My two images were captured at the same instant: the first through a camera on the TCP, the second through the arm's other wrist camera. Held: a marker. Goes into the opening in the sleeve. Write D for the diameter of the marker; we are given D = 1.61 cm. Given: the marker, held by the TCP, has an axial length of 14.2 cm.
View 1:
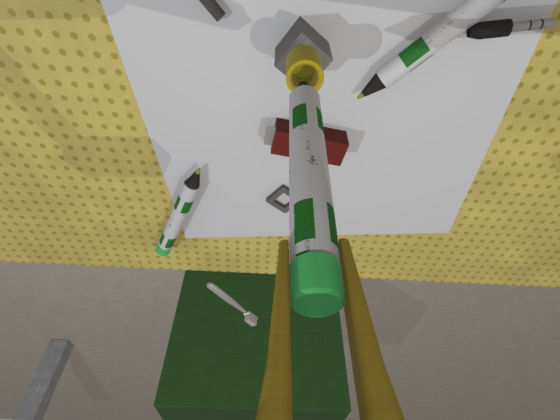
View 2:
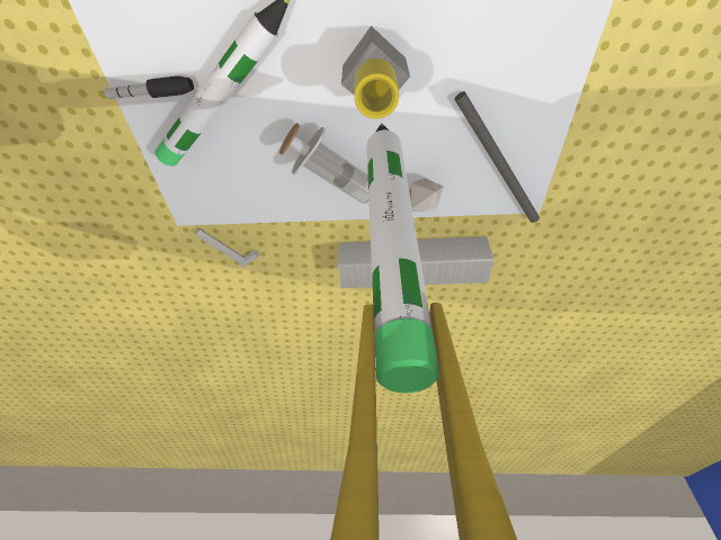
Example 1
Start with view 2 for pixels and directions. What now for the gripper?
Shift the marker 1.4 mm to the left and 7.1 mm nearer to the camera. Then push it straight in.
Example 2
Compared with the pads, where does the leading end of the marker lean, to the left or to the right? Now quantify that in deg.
left, 1°
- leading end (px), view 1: (303, 80)
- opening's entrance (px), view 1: (304, 79)
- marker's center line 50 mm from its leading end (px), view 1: (306, 128)
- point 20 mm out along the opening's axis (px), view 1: (306, 94)
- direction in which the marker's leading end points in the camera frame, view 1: [0.02, -0.71, 0.70]
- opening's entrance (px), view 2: (376, 97)
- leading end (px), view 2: (381, 124)
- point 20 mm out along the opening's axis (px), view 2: (377, 114)
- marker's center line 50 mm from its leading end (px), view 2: (387, 179)
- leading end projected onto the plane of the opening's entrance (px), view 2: (380, 110)
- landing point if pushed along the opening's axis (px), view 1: (301, 67)
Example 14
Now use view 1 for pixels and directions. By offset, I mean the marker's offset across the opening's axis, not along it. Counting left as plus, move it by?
-1.2 mm
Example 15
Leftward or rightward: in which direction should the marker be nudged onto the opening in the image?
Rightward
